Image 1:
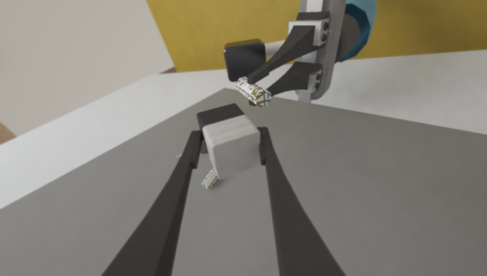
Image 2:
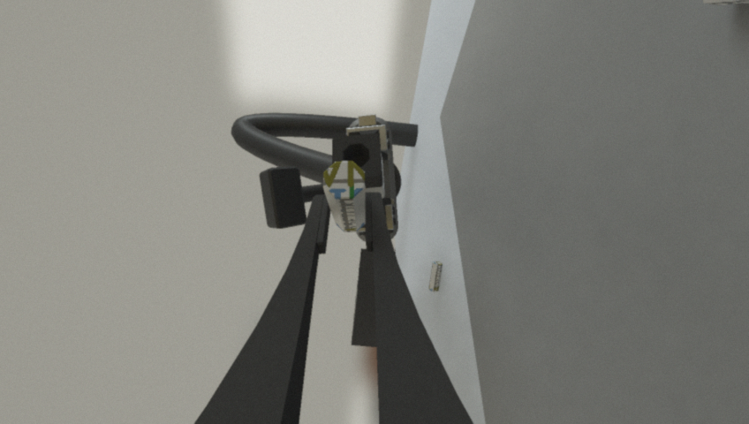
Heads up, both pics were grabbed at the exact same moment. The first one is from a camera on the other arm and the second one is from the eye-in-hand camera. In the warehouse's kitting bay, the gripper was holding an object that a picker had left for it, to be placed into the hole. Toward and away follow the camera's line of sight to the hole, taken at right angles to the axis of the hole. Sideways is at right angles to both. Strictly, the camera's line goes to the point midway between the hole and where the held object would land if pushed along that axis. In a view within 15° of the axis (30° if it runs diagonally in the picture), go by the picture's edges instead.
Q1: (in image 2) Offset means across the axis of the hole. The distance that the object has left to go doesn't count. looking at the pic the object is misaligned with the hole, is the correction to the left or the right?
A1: to the right
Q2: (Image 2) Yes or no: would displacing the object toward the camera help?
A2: No
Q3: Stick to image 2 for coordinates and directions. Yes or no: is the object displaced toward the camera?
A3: Yes
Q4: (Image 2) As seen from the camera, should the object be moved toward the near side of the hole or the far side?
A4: far
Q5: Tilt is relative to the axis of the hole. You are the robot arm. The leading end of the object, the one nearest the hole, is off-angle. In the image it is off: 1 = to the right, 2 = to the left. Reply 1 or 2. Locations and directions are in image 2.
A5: 2
